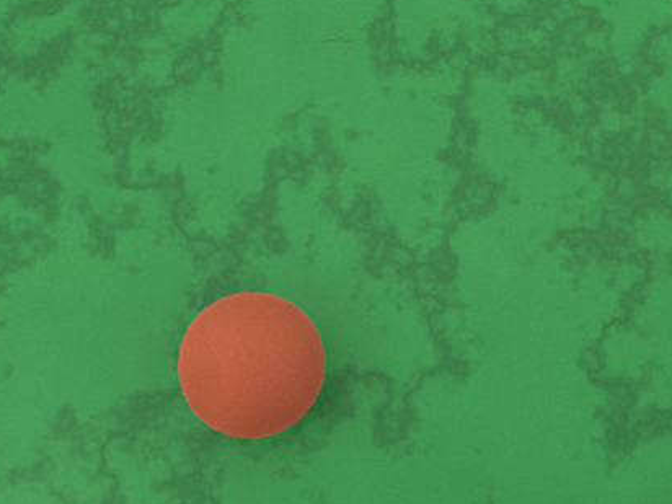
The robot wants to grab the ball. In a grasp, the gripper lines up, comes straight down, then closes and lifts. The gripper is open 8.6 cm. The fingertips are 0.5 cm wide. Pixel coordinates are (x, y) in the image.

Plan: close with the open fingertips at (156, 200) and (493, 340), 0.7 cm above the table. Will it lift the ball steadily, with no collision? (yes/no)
no
